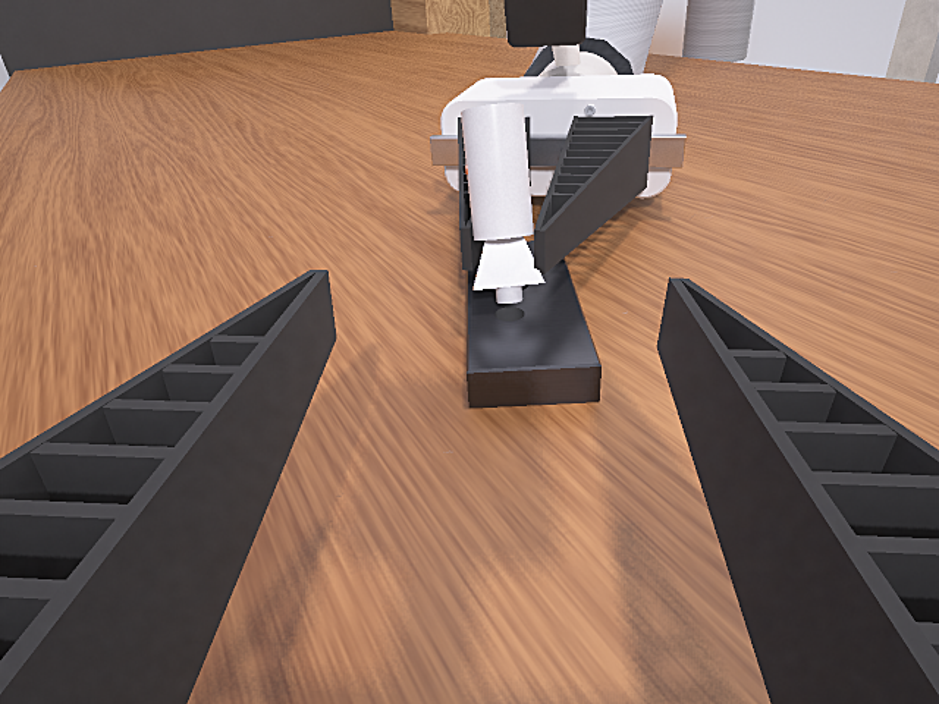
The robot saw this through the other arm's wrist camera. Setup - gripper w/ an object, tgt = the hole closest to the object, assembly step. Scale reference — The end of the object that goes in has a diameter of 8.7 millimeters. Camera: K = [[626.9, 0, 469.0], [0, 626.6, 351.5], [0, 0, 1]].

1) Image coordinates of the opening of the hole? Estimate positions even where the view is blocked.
(509, 314)

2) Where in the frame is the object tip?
(509, 301)

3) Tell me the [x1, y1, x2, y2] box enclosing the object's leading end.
[497, 299, 522, 303]

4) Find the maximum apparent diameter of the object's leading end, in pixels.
25 px

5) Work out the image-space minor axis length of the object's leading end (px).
4 px

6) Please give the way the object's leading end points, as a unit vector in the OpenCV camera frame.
[0.11, 0.97, 0.23]

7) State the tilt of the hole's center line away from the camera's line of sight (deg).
62 deg

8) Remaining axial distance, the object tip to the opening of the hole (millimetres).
3 mm

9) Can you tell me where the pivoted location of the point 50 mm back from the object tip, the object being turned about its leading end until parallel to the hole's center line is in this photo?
(505, 146)

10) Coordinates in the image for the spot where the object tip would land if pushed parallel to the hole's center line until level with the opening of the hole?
(510, 309)

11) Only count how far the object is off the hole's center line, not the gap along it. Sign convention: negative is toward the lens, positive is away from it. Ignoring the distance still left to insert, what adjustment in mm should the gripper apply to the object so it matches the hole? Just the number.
-3

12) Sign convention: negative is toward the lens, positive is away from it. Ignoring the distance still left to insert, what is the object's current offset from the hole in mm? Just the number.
3

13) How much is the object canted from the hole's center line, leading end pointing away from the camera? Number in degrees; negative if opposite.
-18

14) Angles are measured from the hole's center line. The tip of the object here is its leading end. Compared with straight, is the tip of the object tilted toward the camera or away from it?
The tip is tilted 18° toward the camera.

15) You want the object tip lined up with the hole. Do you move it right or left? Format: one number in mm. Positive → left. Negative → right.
0

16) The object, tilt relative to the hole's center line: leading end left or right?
Right

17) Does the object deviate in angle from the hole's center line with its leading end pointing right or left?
Right

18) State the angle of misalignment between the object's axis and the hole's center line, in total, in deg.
18 deg
